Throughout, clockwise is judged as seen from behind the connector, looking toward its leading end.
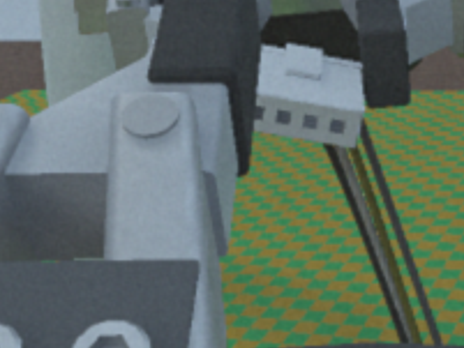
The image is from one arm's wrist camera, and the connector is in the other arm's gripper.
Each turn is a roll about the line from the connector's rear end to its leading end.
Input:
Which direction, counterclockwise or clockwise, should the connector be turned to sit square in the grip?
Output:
Clockwise

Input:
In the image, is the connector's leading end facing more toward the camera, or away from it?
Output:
Toward

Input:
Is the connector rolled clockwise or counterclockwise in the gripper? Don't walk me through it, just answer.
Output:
Counterclockwise
